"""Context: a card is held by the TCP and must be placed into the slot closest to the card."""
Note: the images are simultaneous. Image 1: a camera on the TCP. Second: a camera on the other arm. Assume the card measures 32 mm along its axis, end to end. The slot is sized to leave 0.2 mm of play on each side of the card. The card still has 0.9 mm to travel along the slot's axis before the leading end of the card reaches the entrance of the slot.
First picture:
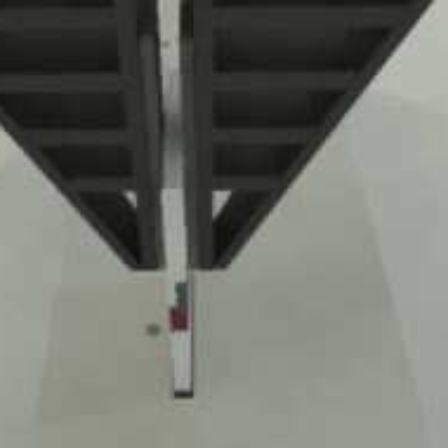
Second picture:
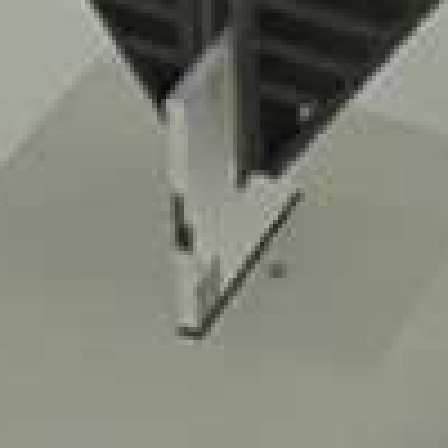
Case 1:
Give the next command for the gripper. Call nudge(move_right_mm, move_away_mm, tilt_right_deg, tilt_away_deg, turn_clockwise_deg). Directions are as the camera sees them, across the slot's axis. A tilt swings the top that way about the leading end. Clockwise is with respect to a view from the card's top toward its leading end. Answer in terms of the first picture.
nudge(0.0, 0.0, 0, 0, 0)
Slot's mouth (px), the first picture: [183, 330]
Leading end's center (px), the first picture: [183, 326]
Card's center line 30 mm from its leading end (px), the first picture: [174, 140]
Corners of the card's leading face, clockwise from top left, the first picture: [177, 270], [190, 269], [190, 391], [175, 391]
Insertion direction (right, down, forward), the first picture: [0.00, 0.63, 0.78]
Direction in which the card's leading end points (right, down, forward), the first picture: [0.00, 0.63, 0.78]
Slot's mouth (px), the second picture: [241, 259]
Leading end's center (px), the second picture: [241, 253]
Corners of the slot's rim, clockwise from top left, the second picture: [281, 184], [302, 192], [198, 339], [177, 331]
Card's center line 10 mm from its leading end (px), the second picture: [240, 189]
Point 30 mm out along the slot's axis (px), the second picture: [236, 52]
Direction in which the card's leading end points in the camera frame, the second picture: [0.09, 0.73, 0.68]
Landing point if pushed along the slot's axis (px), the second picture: [242, 259]
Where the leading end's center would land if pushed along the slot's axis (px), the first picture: [183, 330]
